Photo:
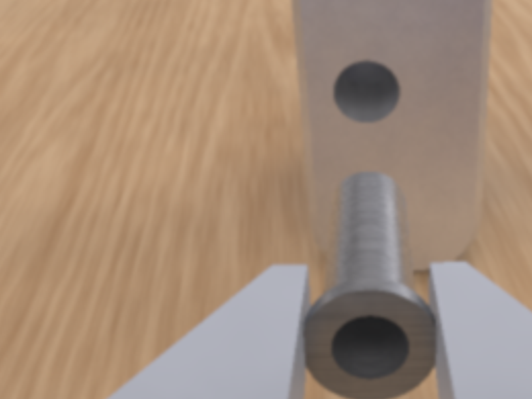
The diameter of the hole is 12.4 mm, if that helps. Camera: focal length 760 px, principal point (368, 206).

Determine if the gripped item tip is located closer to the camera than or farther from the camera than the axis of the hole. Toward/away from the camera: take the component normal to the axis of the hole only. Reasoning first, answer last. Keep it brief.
Leading end at (368, 205), hole at (366, 92)
Gap along the axis ≈ 44.7 mm
Pushed straight in, it lands at (365, 79)
Its miss has a component of 12.9 px closer to the camera
Scale that way ≈ 5.1 px/mm
Offset = 12.9 / 5.1 = 2.5 mm
Answer: Closer

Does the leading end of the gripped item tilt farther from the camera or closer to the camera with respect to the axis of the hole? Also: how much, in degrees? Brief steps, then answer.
Leading end at (368, 205)
30 mm back along its center line: (370, 343)
If it were straight, that would be at (371, 361)
The difference has a component of 18.0 px closer to the camera
At about 7.72 px/mm, that's 18.0 / 7.72 = 2.3 mm
Its rear end leans asin(2.3 / 30) = 4° that way, so its leading end points farther from the camera
Answer: Farther, 4 degrees
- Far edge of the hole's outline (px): (367, 123)
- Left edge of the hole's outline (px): (333, 93)
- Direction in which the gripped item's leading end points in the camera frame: [-0.01, -0.45, 0.89]
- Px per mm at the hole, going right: 5.4
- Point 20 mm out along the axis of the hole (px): (367, 140)
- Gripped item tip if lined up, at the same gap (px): (369, 221)
